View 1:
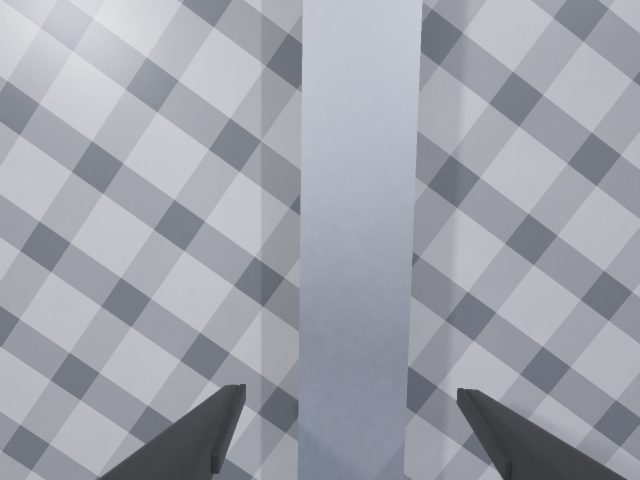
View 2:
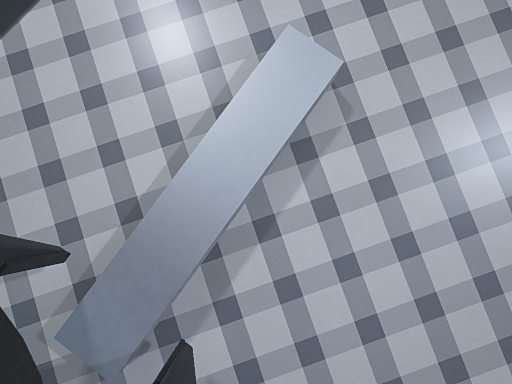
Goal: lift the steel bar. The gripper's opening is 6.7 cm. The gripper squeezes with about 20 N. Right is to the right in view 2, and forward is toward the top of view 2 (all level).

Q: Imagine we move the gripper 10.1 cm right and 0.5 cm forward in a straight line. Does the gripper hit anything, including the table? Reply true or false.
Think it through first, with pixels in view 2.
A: Path of the gripper's tip: (122, 299) to (334, 288)
Height above the table: 2.8 cm to 2.8 cm
Nothing is in the way.
Answer: false
